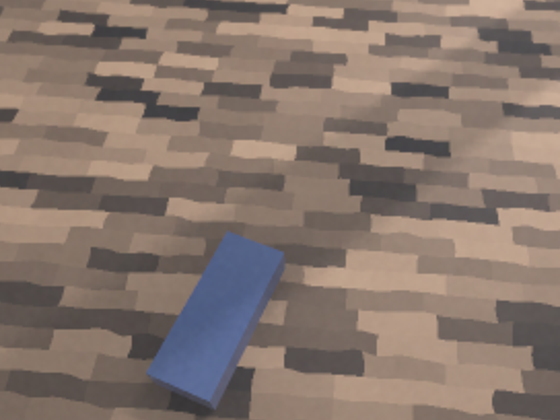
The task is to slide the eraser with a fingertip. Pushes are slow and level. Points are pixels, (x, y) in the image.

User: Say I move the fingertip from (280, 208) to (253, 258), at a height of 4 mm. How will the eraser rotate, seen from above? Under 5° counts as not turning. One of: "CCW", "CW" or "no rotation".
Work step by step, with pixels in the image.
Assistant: In the image, it goes mostly down.
The center of mass is at (221, 316).
The push's line passes through the center of mass.
Pushing down, through the center of mass, slides it with almost no turn.
Answer: no rotation
